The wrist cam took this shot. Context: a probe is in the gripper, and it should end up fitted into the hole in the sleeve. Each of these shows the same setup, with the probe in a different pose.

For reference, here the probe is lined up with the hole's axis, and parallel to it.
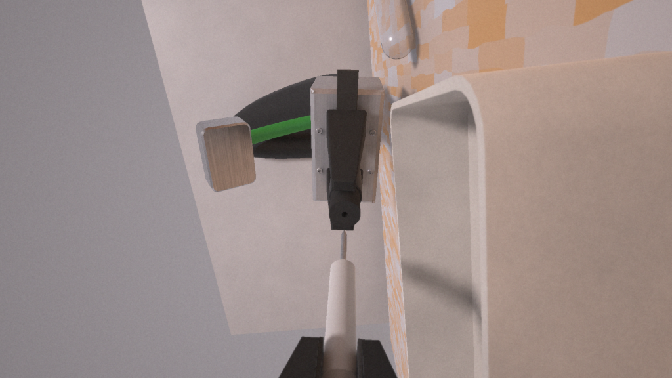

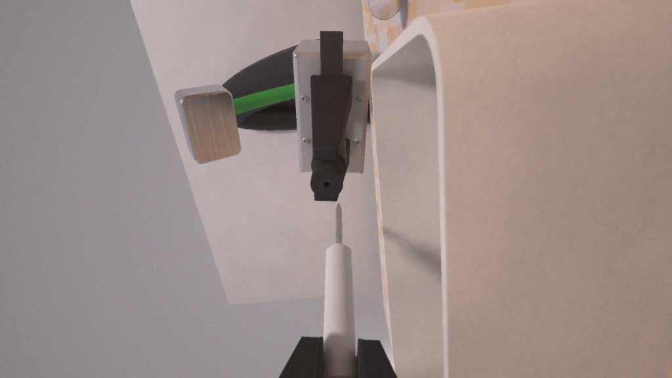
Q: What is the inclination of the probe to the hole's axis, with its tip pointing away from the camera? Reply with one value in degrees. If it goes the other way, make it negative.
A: -9

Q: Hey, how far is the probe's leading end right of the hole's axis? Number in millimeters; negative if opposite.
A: 6.7
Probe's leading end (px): [338, 203]

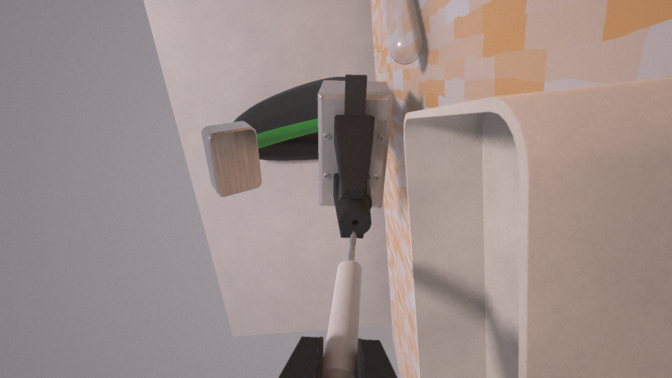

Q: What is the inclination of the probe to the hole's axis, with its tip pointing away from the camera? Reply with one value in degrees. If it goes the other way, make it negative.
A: 1

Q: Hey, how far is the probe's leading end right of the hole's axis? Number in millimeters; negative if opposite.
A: -0.7
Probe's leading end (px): [354, 231]

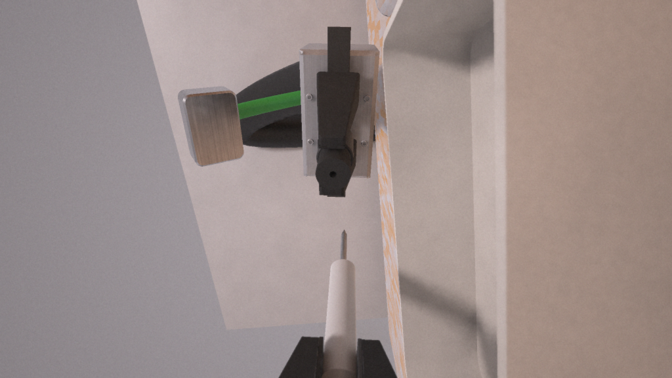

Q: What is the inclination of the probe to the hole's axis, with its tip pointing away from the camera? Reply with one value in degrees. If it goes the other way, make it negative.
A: 0

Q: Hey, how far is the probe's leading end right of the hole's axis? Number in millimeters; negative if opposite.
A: 7.4
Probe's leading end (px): [344, 229]

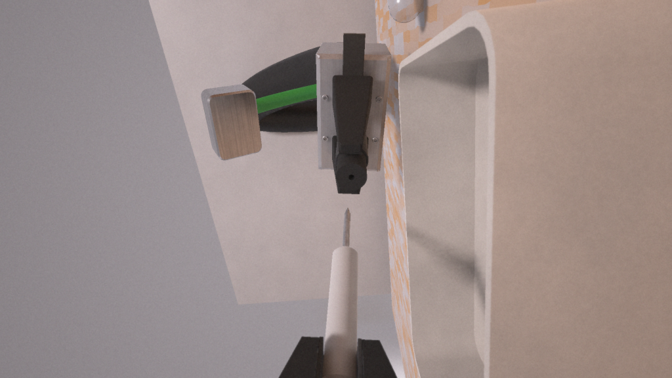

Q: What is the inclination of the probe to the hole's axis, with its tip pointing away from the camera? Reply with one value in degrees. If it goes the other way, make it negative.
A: -8

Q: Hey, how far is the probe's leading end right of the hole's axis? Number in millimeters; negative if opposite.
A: -1.5
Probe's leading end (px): [347, 207]

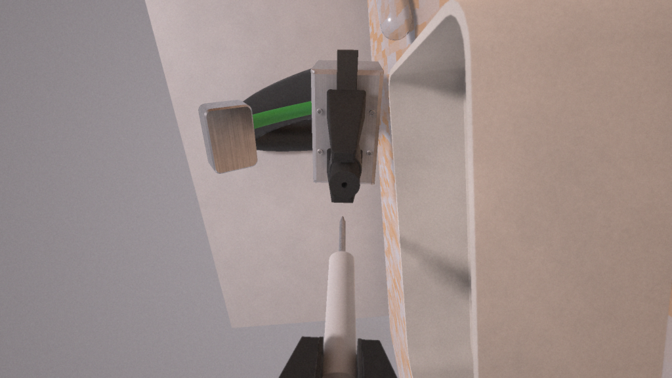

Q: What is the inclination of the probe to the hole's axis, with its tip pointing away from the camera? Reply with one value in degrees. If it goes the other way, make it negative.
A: -7

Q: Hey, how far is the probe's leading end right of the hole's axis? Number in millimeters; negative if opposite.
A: -0.3
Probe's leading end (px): [342, 216]
